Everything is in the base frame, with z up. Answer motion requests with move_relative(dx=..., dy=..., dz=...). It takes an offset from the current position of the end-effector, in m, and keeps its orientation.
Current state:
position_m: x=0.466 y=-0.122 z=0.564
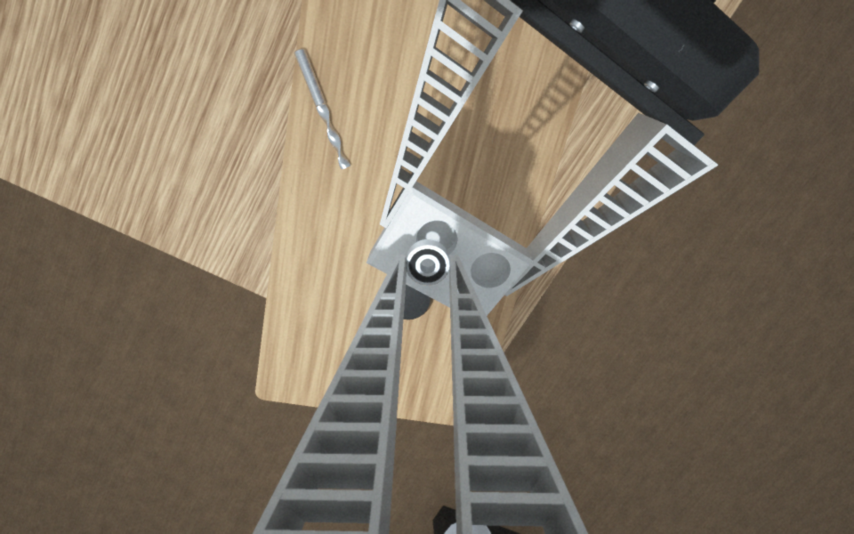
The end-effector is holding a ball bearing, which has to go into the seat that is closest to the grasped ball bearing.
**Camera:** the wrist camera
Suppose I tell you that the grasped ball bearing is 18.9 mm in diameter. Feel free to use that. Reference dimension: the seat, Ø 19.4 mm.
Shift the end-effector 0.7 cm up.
move_relative(dx=0.000, dy=0.000, dz=0.007)
